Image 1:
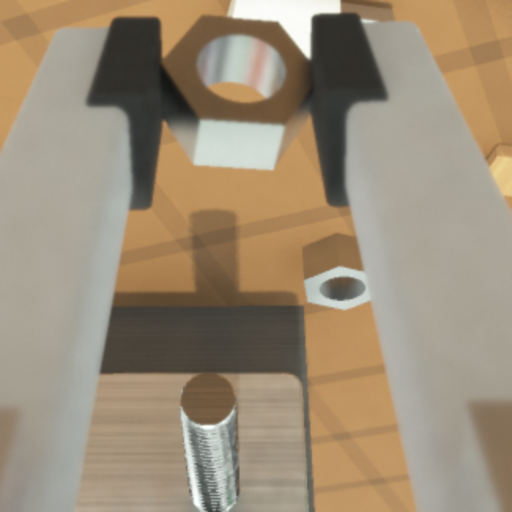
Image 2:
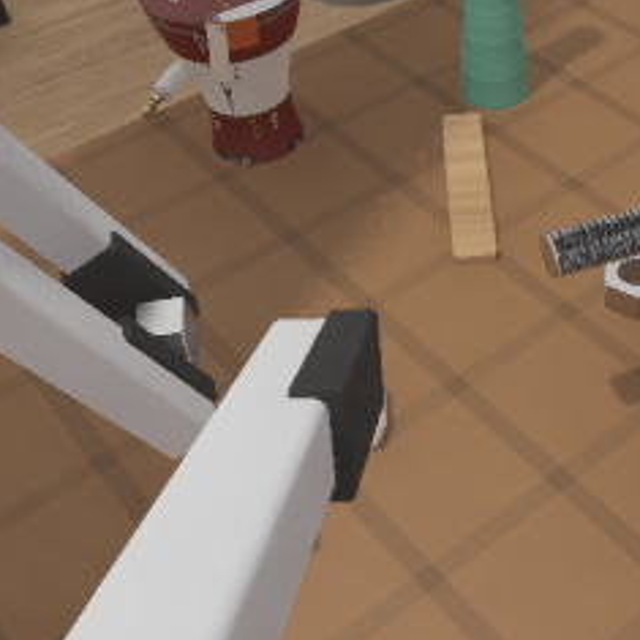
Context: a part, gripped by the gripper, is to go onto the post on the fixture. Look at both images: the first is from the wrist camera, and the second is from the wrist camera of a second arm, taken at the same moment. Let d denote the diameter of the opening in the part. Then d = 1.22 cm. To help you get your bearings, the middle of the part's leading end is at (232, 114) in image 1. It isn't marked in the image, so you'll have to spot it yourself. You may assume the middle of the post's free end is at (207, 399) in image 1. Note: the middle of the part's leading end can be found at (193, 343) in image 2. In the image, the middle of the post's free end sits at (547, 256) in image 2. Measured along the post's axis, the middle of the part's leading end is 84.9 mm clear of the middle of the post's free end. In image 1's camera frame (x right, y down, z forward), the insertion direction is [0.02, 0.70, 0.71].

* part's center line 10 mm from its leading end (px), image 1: (241, 68)
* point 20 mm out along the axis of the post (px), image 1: (204, 352)
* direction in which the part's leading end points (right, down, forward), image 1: [-0.12, 0.68, 0.72]
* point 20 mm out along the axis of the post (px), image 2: (469, 277)
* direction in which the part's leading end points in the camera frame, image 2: [0.98, -0.16, 0.14]
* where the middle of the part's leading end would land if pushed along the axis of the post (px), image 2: (538, 251)
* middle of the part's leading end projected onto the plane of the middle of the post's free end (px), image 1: (238, 381)
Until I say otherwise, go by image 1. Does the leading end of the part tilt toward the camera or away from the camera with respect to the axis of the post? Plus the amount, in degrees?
away, 1 deg
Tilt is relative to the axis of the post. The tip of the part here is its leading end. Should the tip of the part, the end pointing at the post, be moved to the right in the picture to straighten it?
Yes
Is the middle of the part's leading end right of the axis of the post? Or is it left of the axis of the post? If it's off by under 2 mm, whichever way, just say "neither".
right
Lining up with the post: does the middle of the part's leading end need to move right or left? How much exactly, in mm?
left, 6 mm
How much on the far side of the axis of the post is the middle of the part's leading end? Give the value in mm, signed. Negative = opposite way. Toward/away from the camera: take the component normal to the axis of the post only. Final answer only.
3
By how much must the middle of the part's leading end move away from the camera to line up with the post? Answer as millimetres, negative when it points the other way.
-3
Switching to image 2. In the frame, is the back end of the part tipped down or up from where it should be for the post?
up
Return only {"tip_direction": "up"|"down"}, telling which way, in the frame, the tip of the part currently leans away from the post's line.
{"tip_direction": "down"}
